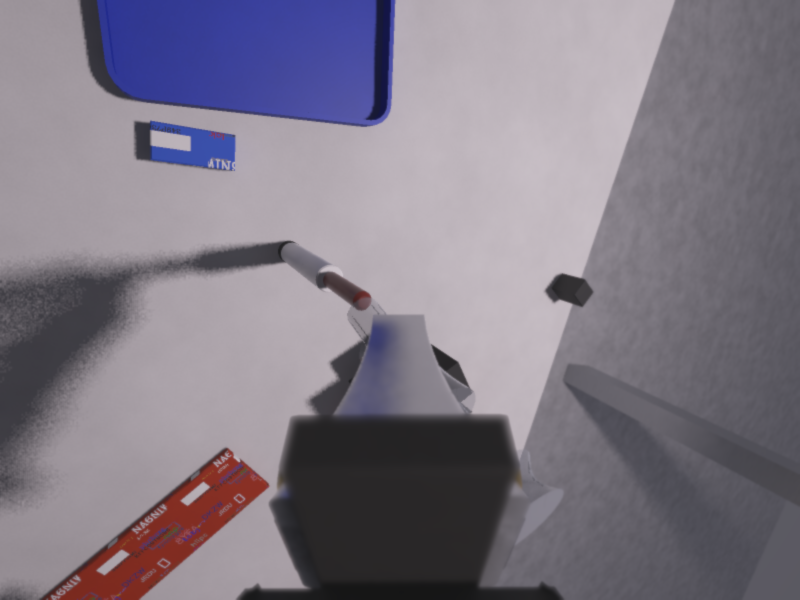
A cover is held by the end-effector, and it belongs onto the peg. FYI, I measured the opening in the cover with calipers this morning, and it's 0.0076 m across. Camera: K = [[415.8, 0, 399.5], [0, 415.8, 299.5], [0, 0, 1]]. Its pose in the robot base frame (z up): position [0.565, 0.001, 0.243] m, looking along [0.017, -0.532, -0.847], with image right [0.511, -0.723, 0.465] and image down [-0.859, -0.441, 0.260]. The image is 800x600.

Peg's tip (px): (363, 302)
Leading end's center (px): (362, 311)
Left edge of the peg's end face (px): (358, 302)
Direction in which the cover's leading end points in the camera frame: [-0.50, -0.54, 0.68]
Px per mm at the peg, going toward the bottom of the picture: 2.7
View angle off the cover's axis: 45°
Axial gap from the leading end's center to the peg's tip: 7.4 mm
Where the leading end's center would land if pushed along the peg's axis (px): (354, 305)
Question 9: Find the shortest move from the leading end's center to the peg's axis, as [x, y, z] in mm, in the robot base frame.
[2.7, -2.5, 0.0]
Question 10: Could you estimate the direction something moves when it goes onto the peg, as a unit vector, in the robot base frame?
[0.00, 0.00, -1.00]
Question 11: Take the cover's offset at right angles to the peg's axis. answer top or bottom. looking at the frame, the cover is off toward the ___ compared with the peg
bottom
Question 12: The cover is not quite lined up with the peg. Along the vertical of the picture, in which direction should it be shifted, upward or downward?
Upward
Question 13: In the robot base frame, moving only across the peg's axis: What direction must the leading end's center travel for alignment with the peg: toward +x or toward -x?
+x
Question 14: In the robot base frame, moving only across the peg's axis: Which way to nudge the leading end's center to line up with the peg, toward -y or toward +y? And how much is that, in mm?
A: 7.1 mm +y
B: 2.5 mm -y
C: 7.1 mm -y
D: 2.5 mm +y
B
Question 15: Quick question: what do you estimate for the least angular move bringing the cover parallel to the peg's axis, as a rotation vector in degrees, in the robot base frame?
[-14, 13, 0]
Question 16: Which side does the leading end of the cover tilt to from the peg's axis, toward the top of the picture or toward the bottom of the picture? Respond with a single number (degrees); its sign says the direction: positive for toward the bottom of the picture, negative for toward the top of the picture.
-19
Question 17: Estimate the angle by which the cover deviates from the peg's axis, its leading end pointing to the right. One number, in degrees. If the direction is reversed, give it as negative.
-4
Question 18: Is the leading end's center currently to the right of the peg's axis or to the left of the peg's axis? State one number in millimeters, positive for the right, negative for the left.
-3.6
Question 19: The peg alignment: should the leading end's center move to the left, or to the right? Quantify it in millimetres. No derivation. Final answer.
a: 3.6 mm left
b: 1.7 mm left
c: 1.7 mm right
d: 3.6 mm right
d
